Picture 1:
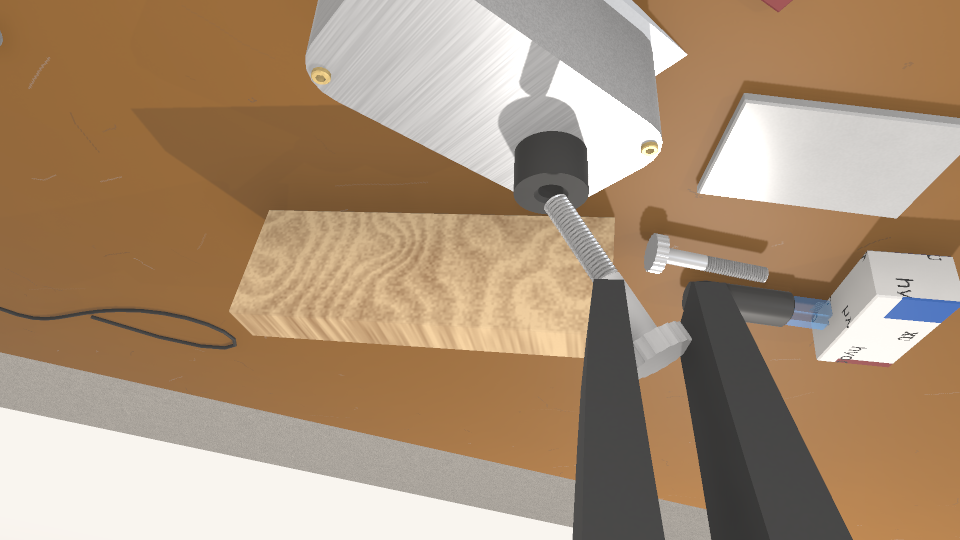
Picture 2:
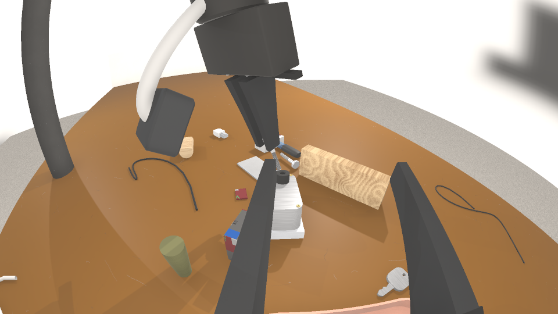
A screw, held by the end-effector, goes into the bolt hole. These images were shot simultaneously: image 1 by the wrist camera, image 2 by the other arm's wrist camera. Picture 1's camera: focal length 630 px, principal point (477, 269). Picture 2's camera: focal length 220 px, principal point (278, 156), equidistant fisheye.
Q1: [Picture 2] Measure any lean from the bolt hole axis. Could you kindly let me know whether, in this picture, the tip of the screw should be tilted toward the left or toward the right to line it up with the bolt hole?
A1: The tip should be tilted toward the left.

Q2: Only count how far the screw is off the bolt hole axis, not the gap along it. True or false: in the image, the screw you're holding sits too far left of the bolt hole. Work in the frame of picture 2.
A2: True

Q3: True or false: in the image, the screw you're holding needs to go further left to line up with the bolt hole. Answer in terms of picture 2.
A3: False

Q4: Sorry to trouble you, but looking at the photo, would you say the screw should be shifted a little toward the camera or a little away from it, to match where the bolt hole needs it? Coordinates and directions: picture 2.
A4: away

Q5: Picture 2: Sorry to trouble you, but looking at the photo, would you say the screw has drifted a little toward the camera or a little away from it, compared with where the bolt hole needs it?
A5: toward

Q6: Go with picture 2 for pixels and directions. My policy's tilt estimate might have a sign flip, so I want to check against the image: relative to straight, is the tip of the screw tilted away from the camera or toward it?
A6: The tip is tilted toward the camera.

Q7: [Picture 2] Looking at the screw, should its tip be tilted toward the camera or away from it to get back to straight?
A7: away

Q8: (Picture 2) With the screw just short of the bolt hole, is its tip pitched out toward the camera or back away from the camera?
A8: Out toward the camera
